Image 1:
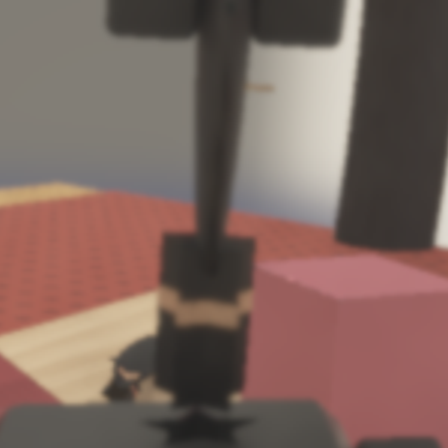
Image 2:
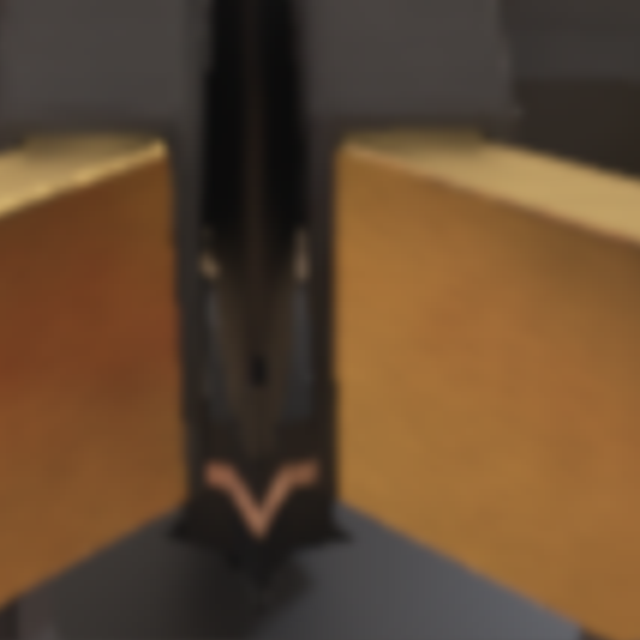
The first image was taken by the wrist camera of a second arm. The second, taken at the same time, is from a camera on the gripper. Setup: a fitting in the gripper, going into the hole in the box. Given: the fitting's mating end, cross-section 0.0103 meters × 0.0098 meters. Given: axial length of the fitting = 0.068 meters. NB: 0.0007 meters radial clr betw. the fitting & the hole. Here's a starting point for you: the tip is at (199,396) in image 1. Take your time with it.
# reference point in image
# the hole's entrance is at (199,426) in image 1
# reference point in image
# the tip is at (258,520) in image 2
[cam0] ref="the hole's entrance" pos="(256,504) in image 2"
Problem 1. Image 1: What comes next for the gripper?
Tilt the fitting's tail end 4 degrees left and 5 degrees away from the camera, pivoting on its tip. Shift the fitting 2.1 mm towards the camera. Then push it straight in.
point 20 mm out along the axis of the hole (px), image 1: (196,246)
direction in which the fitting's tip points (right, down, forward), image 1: [-0.05, 0.96, 0.27]
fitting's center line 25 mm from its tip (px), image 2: (255,327)
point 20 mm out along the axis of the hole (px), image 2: (277,384)
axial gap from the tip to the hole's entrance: 2.8 mm
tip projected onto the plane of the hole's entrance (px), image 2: (255,536)
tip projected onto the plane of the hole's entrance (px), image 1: (199,420)

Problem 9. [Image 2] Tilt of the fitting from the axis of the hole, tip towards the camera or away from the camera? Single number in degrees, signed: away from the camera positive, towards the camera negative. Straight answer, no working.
-4

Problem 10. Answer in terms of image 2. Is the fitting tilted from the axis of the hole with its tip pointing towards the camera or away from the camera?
towards
